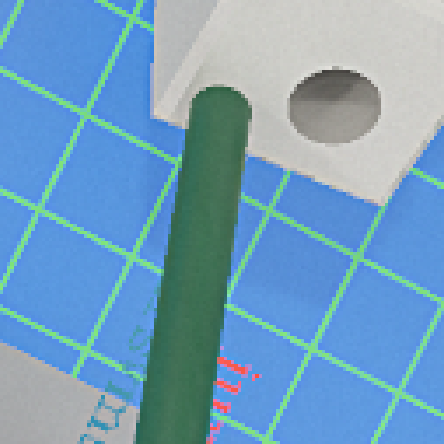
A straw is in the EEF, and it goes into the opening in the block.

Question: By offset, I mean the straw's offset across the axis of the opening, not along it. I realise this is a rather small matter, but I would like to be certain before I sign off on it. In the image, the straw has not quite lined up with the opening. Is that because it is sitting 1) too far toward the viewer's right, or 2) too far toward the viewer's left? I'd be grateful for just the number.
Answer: 2

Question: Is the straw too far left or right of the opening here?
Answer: left

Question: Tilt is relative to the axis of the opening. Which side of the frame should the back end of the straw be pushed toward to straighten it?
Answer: Right

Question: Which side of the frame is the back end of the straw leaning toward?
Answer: Left

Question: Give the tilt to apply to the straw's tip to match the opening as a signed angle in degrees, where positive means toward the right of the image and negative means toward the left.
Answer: -5°
